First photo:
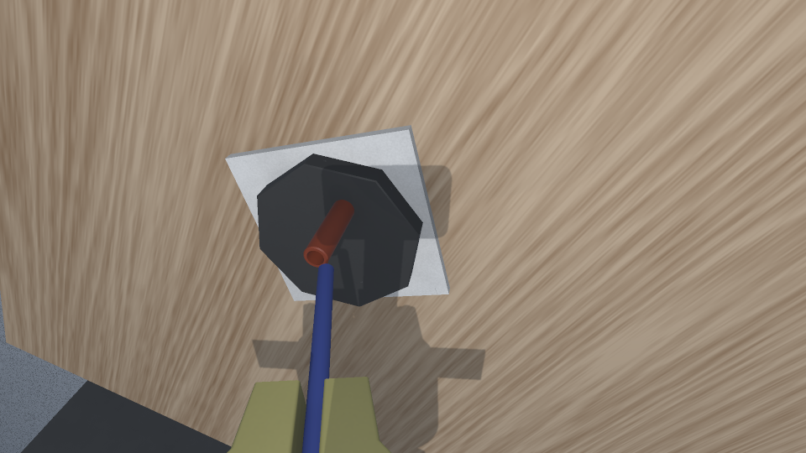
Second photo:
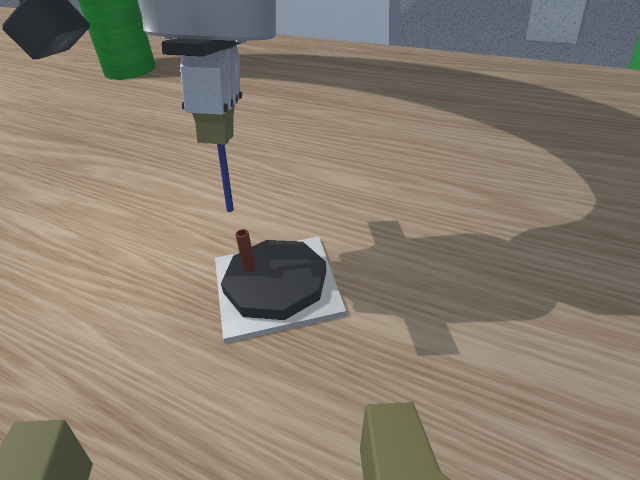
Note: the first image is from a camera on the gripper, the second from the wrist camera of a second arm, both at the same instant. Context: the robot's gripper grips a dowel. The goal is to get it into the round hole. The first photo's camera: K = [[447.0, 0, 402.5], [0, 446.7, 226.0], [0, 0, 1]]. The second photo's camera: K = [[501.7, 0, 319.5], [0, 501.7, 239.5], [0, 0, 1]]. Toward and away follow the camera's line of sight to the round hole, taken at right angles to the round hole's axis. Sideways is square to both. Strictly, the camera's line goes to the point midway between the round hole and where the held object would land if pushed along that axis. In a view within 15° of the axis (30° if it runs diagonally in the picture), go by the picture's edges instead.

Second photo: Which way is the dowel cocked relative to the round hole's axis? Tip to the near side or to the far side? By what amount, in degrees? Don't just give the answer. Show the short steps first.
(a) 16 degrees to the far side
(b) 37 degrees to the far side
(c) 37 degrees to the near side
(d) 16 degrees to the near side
Tip at x=230, y=211
30 mm back along its center line: x=223, y=166
If it were straight, that would be at x=220, y=171
The difference has a component of 6.9 px to the far side
At about 0.82 px/mm, that's 6.9 / 0.82 = 8.4 mm
Its rear end leans asin(8.4 / 30) = 16° that way, so its tip points to the near side
Answer: d
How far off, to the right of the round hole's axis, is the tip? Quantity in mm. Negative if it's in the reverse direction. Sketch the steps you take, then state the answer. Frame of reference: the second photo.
Tip at x=230, y=211, round hole at x=241, y=232
Gap along the axis ≈ 11.7 mm
Pushed straight in, it lands at x=233, y=225
Its miss has a component of 6.1 px left
Scale that way ≈ 1.54 px/mm
Offset = 6.1 / 1.54 = 4.0 mm
Answer: -4.0
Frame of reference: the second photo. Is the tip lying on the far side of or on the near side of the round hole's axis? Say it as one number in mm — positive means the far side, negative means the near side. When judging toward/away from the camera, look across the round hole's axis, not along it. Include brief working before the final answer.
The second photo: tip at x=230, y=211, round hole at x=241, y=232
The first photo: tip at x=326, y=268, round hole at x=315, y=257
Let g be the gap along the axis, d the offset away from the second photo's camera, and s the offset to the right in the second photo
s ≈ -3.9 mm
In the second photo it looks 15.4 mm out along the axis: 0.79 g + 0.61 d = 15.4
In the first photo it looks 1.1 mm out along the axis: 0.7 g - 0.51 d + 0.5 s = 1.1
Solving: g = 11.7 mm, d = 10.1 mm
Answer: 10.1
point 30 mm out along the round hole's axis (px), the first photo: x=277, y=323
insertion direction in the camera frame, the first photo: [0.20, -0.56, 0.81]
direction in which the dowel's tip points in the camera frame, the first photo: [-0.10, -0.57, 0.82]
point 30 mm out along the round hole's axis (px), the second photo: x=233, y=194
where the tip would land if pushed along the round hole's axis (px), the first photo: x=338, y=245
